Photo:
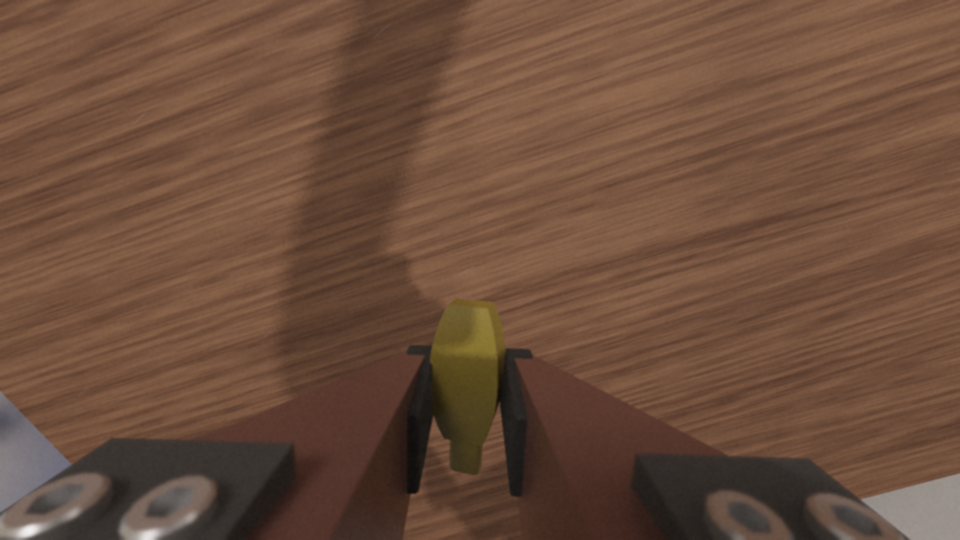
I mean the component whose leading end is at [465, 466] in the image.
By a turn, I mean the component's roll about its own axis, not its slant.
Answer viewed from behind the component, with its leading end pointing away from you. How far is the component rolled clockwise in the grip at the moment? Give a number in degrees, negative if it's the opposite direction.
14
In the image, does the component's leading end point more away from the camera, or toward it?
away
